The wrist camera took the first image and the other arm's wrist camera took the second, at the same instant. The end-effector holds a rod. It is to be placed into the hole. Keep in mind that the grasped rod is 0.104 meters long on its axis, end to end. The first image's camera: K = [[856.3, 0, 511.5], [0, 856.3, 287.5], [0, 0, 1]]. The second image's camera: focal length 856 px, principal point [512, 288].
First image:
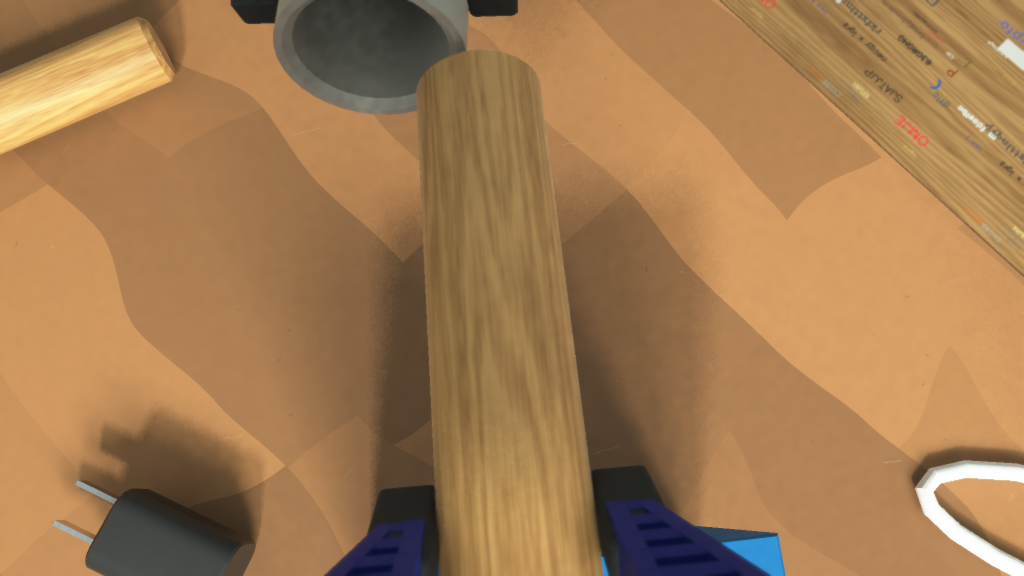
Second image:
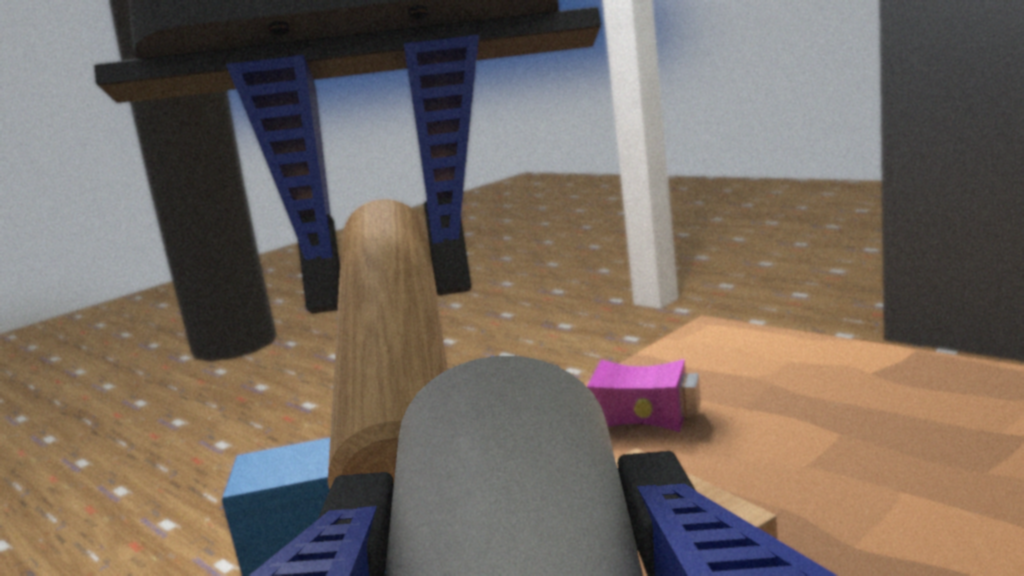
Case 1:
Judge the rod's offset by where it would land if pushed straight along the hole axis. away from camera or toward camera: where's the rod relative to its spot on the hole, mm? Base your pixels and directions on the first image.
away from camera, 4.1 mm

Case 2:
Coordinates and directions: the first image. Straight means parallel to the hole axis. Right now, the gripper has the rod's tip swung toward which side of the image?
Left

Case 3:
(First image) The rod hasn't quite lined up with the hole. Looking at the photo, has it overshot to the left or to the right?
It has overshot to the right.

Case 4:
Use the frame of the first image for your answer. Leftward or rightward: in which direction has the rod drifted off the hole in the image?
Rightward

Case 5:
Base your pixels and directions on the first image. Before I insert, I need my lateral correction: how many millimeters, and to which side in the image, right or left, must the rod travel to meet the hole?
19.8 mm, left
